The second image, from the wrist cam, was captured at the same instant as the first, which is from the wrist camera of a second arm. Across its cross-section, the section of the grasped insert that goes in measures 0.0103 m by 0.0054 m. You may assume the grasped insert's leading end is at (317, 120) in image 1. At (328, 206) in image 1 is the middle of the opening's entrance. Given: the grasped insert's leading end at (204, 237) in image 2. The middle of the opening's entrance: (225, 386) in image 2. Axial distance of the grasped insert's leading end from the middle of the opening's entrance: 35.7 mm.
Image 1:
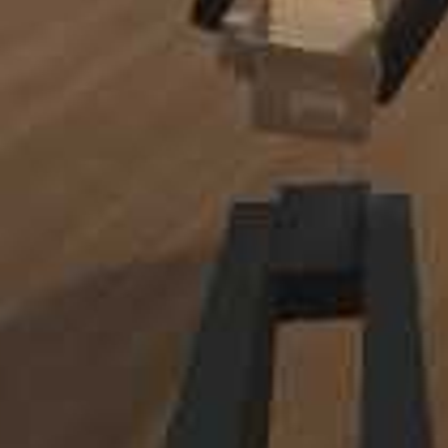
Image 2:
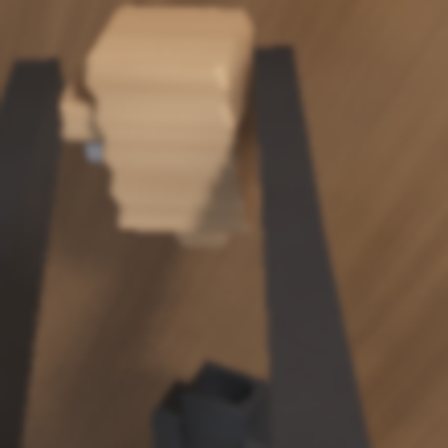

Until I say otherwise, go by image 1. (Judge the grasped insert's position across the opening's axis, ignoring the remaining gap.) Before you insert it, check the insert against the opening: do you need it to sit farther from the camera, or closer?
Closer
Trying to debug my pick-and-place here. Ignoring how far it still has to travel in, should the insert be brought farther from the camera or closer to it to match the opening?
Closer
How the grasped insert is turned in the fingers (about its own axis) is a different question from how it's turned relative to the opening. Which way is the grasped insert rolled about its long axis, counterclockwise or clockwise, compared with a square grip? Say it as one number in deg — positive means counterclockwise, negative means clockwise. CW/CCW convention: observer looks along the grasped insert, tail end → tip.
-14
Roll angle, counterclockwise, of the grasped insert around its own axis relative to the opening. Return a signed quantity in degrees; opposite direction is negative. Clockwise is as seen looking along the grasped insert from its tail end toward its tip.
16
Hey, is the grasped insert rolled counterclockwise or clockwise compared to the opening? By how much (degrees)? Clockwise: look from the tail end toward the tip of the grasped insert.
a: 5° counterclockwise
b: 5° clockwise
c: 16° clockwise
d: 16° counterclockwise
d
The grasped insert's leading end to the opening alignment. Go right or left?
right
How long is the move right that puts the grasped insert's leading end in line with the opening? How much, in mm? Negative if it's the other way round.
3
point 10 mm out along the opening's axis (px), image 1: (330, 173)
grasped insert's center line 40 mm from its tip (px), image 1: (313, 30)
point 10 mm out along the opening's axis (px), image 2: (221, 352)
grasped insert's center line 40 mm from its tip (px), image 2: (171, 52)
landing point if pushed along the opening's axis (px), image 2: (219, 366)
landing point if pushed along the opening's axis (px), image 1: (308, 227)
